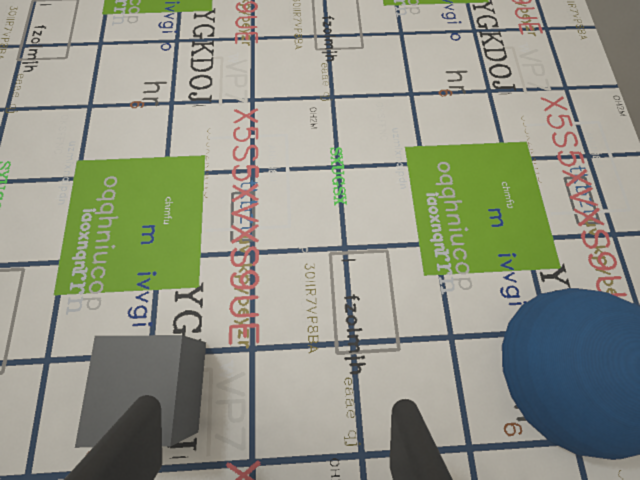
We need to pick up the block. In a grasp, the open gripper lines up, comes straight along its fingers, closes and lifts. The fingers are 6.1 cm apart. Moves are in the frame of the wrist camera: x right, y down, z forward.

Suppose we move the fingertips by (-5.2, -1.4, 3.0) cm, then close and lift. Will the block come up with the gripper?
Yes.

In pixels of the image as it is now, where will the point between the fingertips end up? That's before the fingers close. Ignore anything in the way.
(137, 351)

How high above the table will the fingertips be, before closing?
2.8 cm
